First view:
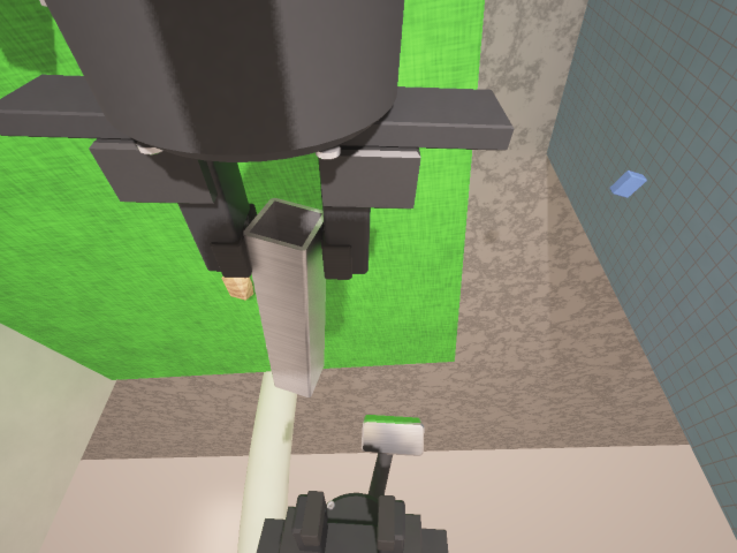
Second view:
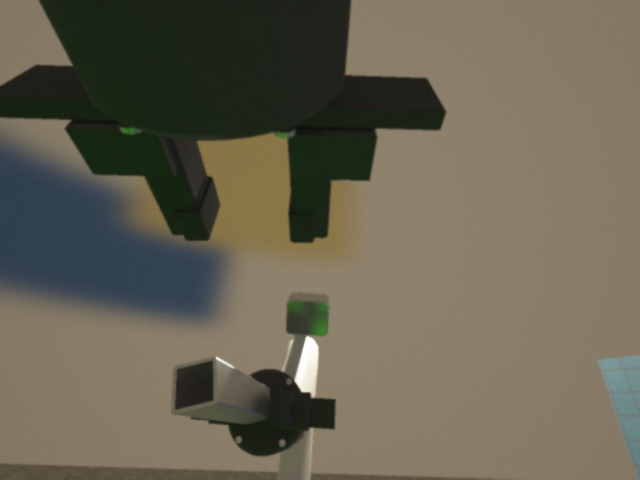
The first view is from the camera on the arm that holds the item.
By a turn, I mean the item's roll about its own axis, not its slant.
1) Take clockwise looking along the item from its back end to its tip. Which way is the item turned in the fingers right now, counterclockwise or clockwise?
clockwise
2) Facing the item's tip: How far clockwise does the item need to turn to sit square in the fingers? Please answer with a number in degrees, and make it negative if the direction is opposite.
16
